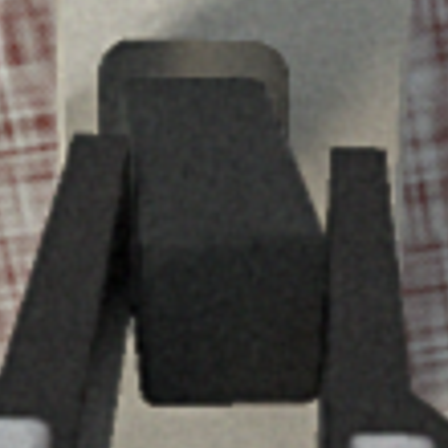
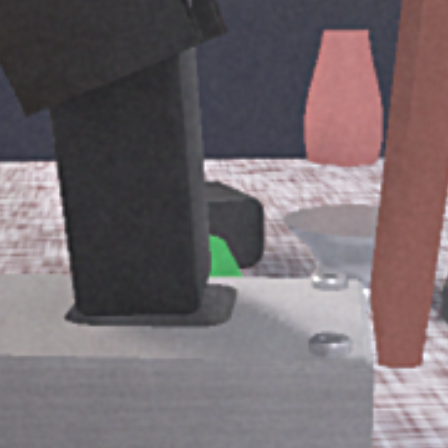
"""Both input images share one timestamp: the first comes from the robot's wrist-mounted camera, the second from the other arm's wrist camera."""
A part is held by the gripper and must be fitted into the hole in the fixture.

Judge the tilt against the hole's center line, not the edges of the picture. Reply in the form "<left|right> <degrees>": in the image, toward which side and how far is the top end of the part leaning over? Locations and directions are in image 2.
left 4
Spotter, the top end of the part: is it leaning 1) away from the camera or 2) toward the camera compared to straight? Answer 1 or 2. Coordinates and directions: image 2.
2
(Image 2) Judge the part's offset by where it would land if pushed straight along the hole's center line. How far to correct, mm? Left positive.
-1.1 mm
